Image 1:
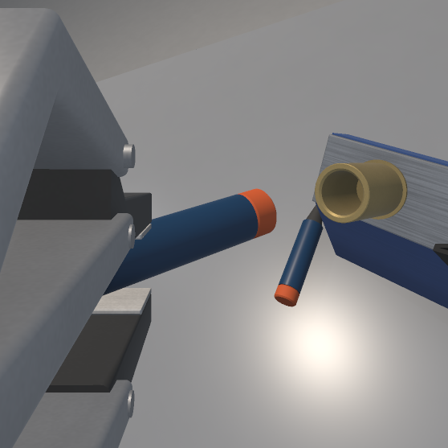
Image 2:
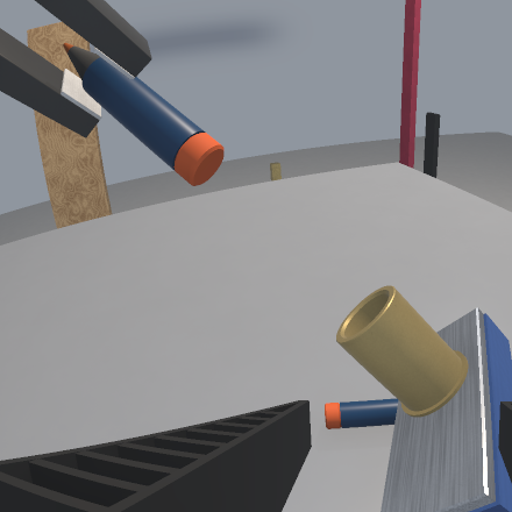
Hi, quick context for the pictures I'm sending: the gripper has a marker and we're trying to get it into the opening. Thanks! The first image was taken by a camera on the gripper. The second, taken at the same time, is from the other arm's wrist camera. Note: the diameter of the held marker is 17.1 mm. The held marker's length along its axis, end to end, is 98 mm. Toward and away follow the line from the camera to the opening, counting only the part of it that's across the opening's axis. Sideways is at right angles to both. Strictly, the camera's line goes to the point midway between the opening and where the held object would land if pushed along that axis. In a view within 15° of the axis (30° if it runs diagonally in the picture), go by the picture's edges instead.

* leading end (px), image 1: (262, 210)

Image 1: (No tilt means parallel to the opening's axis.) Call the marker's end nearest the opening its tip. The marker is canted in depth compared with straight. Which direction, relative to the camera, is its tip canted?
Toward the camera
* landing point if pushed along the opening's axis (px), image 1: (359, 198)
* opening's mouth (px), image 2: (364, 313)
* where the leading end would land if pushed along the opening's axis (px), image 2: (361, 327)
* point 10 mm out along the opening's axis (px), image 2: (347, 295)
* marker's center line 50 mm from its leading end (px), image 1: (142, 251)
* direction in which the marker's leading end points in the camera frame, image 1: [0.81, -0.19, 0.55]
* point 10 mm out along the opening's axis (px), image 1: (330, 194)

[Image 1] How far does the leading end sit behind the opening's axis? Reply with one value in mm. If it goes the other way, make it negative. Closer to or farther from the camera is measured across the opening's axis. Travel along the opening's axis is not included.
-10

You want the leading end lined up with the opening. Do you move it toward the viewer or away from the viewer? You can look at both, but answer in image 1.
away

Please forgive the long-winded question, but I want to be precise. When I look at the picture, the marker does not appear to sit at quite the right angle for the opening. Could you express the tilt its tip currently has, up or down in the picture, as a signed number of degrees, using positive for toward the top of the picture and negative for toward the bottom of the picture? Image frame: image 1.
+9°

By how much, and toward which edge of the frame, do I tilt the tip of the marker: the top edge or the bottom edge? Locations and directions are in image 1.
9° toward the bottom edge
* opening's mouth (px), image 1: (340, 193)
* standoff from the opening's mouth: 79 mm
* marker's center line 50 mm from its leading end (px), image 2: (123, 95)
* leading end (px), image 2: (209, 167)

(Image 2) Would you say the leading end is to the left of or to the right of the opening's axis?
left

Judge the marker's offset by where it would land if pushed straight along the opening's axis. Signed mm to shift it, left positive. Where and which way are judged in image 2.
-5 mm

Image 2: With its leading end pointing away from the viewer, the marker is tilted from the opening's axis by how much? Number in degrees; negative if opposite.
-15

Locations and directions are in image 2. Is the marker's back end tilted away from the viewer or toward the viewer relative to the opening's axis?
away
